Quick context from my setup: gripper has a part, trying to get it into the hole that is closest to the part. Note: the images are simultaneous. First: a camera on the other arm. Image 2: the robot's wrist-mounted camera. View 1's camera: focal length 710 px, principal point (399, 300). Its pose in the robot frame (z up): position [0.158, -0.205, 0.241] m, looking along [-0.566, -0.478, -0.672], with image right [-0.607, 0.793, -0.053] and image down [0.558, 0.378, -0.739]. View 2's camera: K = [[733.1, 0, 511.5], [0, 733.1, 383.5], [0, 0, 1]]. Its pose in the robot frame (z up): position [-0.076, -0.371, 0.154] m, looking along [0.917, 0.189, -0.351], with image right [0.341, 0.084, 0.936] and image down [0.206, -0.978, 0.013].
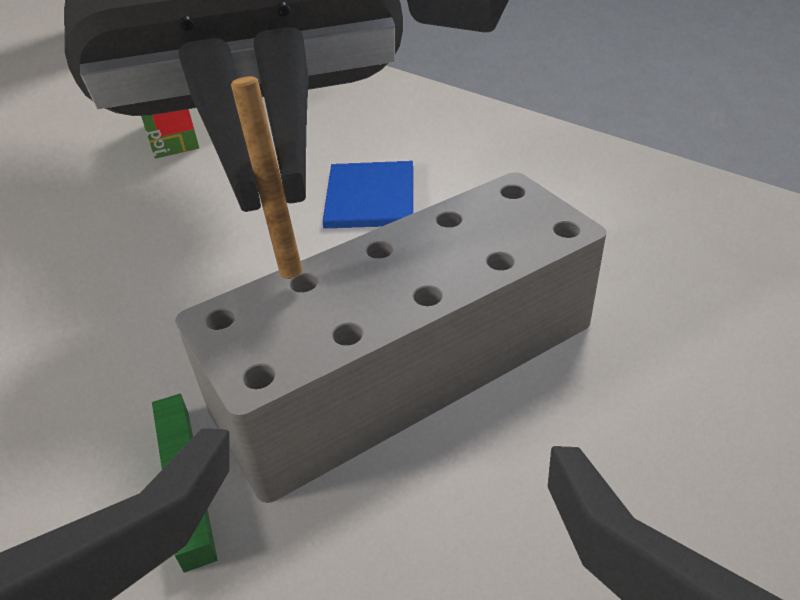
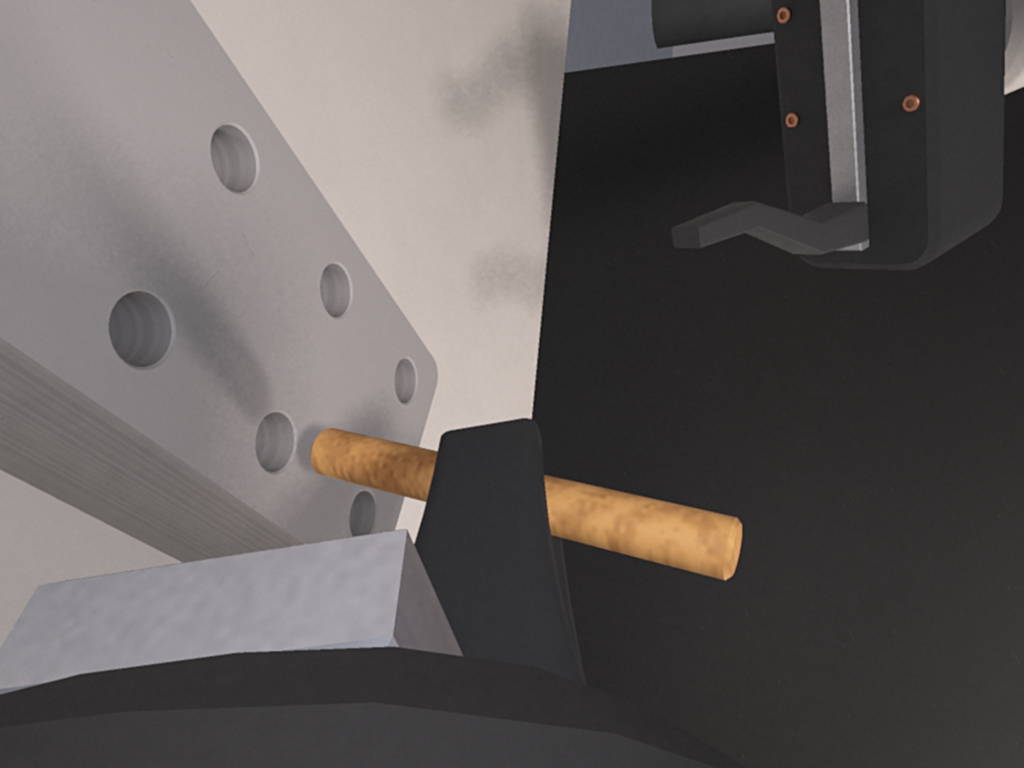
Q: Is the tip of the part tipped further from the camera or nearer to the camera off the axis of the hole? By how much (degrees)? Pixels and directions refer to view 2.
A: Further, 5°
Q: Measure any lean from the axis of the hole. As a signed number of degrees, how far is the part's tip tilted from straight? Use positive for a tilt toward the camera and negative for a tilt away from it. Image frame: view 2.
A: -5°
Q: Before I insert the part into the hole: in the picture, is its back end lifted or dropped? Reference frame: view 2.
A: Dropped
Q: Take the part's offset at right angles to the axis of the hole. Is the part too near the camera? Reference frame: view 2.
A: No
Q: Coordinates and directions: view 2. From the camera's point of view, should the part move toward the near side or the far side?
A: Toward the near side.
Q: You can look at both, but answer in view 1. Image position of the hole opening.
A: (303, 282)
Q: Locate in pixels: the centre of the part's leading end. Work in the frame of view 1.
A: (291, 273)
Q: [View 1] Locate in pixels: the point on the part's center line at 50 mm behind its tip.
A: (258, 141)
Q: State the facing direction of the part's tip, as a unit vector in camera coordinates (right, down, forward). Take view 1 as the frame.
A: [0.13, 0.83, 0.55]
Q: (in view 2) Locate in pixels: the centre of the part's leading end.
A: (324, 450)
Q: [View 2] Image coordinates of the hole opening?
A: (277, 441)
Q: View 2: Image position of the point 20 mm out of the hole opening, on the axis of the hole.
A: (379, 447)
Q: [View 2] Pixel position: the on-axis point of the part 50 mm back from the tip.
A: (595, 515)
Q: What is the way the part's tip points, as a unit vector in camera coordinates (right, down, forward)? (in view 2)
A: [-0.88, -0.15, 0.44]
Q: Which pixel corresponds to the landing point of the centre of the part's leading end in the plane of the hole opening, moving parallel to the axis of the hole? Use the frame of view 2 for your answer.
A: (291, 448)
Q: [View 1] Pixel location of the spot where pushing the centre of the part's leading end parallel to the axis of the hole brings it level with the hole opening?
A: (294, 288)
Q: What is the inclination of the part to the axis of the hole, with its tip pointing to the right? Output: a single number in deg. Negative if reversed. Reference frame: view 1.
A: 2
